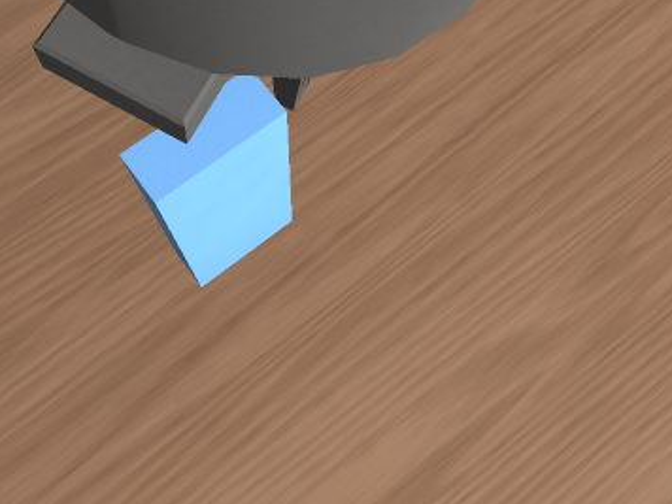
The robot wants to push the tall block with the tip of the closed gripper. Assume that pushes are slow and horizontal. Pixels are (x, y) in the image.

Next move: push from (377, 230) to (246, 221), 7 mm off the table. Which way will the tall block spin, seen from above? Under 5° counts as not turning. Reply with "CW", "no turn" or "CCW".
CCW
